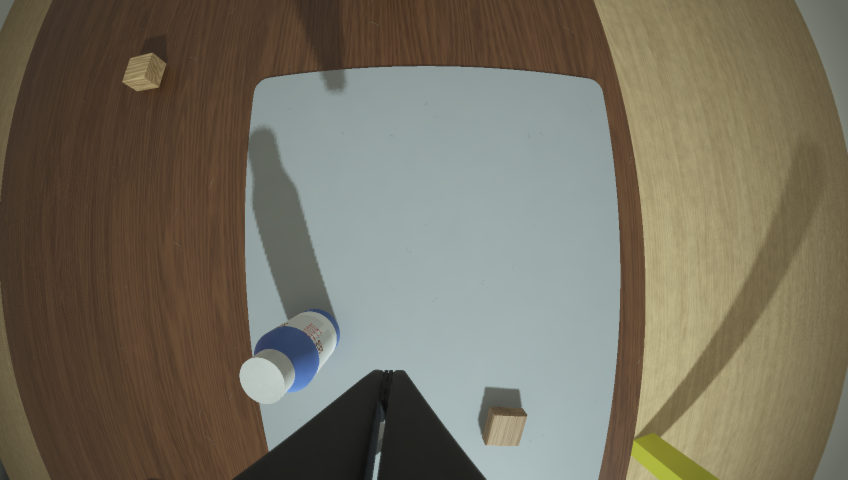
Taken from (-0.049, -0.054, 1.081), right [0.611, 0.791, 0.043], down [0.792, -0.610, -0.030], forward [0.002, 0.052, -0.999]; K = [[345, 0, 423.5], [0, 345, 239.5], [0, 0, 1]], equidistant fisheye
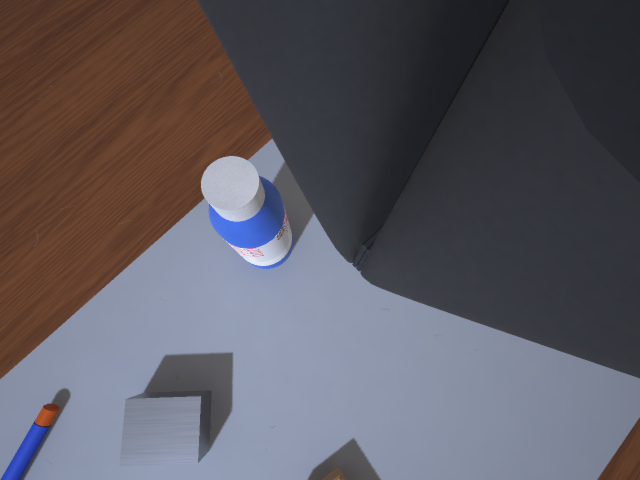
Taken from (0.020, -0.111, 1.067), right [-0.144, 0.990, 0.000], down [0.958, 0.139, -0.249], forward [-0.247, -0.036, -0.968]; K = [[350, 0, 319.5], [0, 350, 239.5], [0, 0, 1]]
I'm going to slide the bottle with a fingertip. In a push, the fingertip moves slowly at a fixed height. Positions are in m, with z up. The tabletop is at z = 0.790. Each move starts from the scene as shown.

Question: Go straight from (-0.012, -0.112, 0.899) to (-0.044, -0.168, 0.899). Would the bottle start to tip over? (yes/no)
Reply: yes

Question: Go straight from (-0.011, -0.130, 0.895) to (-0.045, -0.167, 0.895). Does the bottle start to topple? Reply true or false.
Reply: true
